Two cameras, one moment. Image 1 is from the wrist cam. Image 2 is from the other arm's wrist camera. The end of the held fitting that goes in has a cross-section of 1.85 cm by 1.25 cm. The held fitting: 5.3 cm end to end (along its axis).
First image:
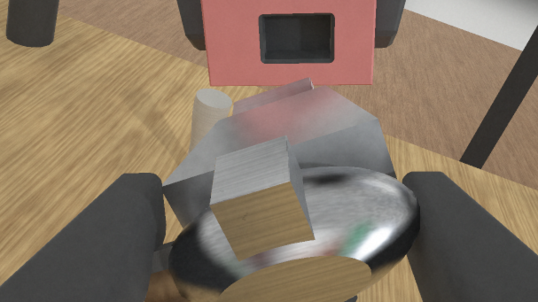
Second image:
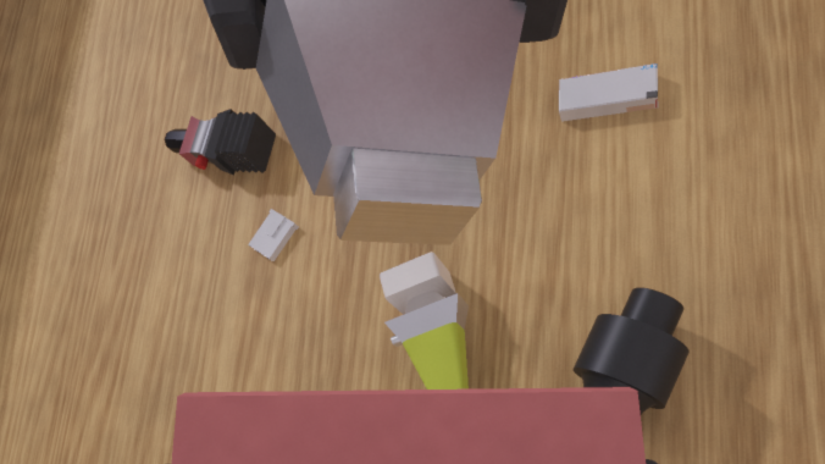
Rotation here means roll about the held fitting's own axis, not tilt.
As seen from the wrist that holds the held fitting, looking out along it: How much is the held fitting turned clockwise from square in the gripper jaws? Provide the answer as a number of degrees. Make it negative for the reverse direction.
-19
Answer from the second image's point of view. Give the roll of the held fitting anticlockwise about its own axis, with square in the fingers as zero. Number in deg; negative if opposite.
-19
